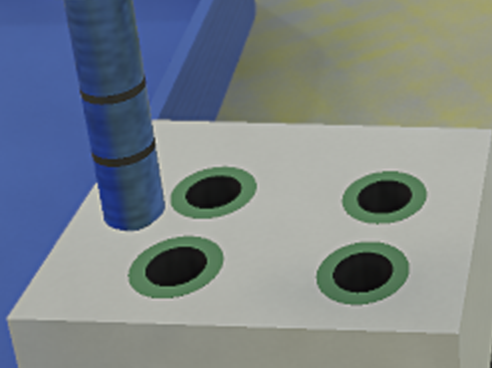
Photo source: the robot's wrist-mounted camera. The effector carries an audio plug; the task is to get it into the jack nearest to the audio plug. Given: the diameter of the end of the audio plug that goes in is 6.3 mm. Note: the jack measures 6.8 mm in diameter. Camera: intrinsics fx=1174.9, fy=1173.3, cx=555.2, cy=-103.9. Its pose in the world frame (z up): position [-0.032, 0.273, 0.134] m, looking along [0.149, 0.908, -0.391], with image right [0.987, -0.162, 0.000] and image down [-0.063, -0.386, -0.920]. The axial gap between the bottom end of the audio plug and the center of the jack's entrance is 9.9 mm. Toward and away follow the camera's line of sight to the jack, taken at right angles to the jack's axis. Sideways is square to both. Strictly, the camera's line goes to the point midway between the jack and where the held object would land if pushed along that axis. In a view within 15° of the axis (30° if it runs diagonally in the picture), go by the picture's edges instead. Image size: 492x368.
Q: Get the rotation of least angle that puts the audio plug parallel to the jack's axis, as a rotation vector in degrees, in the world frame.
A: [0, 0, 0]

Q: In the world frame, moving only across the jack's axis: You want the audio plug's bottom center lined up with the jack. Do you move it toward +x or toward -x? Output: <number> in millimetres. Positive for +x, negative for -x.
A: 3

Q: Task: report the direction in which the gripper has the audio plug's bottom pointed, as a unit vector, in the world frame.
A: [0.00, 0.00, -1.00]

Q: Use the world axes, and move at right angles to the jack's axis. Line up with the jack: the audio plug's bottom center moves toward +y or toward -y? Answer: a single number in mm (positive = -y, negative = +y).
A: -4

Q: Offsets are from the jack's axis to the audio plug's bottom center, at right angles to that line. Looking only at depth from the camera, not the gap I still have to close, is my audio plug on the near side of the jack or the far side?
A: It's on the near side.

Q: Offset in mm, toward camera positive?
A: 3 mm

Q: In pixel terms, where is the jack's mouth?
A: (176, 266)

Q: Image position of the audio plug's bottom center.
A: (136, 218)

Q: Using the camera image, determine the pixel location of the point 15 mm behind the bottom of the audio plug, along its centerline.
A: (115, 100)

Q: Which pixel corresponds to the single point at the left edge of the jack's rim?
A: (145, 274)

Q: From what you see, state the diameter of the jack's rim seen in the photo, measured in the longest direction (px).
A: 63

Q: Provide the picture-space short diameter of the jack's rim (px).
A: 37

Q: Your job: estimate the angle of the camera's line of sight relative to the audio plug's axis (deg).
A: 54

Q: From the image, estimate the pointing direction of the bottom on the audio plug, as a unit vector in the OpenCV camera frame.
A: [0.00, 0.92, 0.39]

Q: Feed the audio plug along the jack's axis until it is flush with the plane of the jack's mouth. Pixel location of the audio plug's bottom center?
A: (148, 290)

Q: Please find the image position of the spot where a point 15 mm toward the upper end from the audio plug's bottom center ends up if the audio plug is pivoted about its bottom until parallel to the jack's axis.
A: (115, 100)

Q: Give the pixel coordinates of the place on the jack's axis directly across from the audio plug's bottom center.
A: (165, 195)

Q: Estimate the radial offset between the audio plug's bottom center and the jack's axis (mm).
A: 4
